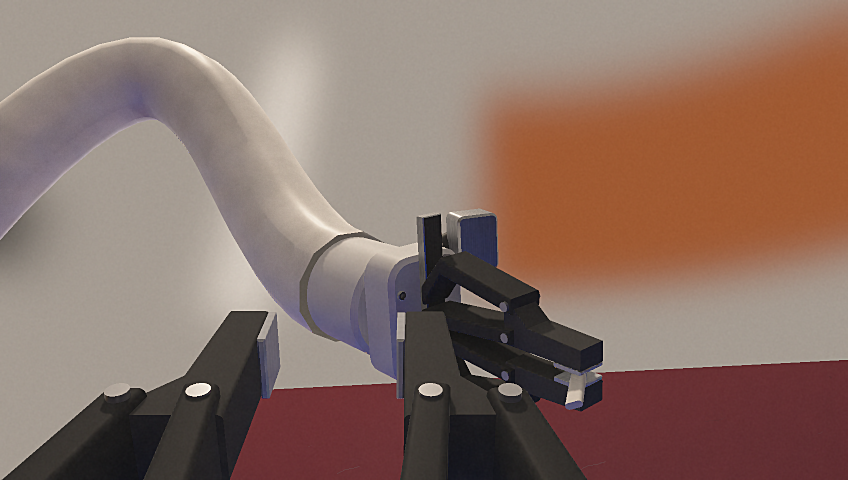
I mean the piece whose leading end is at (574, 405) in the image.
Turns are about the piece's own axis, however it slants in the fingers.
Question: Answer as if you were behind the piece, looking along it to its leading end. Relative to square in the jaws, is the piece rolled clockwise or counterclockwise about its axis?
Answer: Clockwise
